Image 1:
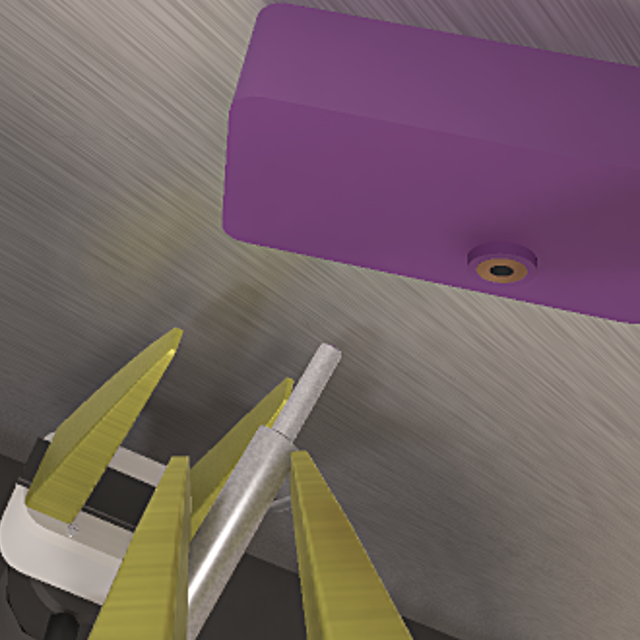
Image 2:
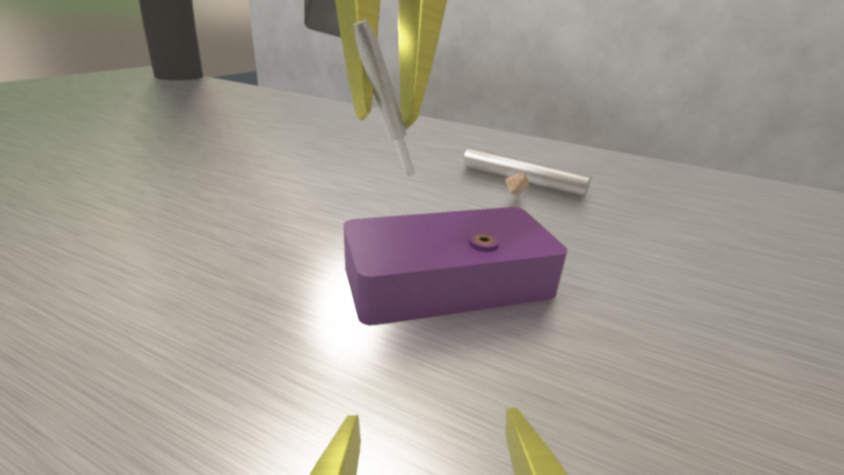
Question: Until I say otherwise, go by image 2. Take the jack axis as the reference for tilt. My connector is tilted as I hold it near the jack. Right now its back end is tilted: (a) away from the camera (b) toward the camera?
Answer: b

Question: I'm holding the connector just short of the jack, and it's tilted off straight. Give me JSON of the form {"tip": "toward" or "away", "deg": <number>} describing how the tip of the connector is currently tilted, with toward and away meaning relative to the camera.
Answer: {"tip": "away", "deg": 10}

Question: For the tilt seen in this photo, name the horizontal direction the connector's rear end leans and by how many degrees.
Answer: Left, 18°

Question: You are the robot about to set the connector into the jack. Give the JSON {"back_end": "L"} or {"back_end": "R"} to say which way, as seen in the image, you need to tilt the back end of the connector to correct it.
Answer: {"back_end": "R"}

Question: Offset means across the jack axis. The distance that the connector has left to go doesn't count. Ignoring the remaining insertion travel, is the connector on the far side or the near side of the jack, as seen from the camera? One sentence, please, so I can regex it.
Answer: It is on the near side.

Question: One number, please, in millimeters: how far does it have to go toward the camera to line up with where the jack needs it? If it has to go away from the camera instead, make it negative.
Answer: -2.9 mm

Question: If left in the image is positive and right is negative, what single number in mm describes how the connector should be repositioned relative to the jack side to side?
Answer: -34.0 mm

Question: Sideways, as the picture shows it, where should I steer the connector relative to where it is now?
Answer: Further right
